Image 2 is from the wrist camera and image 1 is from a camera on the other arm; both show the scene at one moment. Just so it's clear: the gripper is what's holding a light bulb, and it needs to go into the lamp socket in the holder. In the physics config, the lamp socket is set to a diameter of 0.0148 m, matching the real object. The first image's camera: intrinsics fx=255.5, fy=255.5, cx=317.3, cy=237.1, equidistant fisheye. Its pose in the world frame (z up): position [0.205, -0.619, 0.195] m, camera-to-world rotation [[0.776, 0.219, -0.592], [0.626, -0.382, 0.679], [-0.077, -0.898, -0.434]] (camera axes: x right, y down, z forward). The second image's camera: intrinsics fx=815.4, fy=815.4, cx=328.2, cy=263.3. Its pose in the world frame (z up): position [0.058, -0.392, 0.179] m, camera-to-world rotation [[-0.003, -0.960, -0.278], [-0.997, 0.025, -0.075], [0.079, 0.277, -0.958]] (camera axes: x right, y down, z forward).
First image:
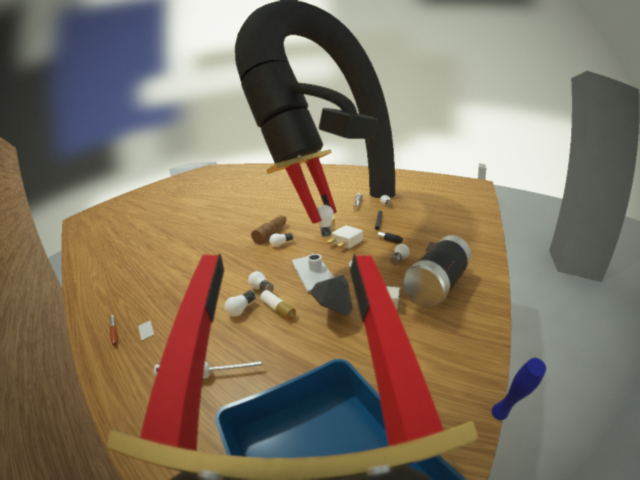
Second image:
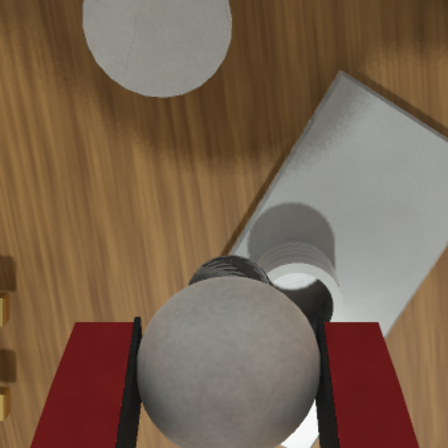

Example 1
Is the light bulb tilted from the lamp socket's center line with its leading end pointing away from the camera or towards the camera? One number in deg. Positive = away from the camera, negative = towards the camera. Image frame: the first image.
1
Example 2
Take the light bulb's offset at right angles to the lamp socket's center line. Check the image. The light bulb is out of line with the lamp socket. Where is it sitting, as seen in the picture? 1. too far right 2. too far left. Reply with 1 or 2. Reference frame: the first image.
1
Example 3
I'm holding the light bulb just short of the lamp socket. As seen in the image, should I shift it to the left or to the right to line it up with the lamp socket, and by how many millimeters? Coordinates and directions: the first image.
To the left, 18 mm
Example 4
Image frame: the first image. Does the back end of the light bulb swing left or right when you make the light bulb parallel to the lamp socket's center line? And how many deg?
1° right
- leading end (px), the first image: (326, 234)
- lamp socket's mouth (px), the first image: (314, 257)
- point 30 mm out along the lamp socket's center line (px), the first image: (312, 237)
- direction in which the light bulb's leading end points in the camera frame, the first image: [0.10, 0.89, 0.45]
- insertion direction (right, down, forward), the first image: [0.08, 0.90, 0.43]
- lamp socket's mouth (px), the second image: (297, 307)
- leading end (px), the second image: (230, 294)
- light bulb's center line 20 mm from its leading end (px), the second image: (229, 341)
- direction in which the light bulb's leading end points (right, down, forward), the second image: [-0.11, -0.28, 0.95]
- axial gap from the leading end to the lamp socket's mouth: 32 mm
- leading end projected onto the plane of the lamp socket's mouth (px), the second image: (236, 243)
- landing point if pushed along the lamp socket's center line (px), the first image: (327, 256)
